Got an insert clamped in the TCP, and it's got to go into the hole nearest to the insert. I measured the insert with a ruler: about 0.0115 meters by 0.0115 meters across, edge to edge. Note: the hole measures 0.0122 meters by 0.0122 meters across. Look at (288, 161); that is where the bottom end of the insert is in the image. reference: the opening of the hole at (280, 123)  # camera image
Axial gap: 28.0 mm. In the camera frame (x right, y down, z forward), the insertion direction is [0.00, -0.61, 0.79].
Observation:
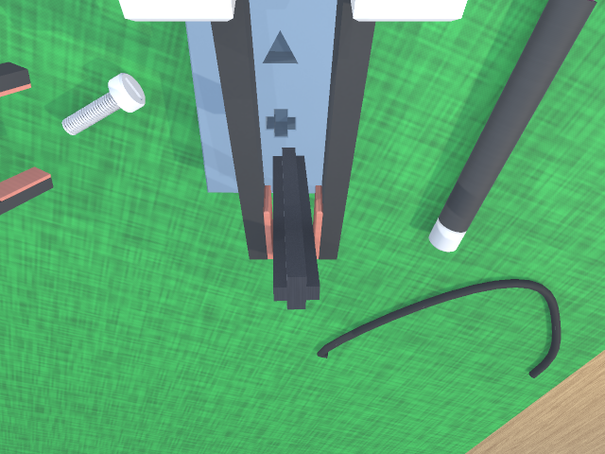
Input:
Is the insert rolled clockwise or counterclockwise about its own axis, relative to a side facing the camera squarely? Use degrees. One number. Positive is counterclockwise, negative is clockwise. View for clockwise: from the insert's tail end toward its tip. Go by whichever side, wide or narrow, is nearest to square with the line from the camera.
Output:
-3
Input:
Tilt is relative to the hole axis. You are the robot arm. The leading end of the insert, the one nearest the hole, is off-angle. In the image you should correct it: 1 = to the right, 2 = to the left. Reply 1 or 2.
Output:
1
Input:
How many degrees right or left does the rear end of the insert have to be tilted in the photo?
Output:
2° left.
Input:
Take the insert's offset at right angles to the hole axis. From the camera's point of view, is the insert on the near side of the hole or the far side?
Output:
The far side.
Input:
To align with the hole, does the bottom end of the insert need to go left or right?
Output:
left
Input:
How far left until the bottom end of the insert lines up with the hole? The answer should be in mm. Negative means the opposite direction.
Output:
+3.6
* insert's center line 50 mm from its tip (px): (293, 250)
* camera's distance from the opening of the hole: 18.5 cm
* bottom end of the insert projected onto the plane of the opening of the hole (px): (289, 128)
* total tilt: 2°
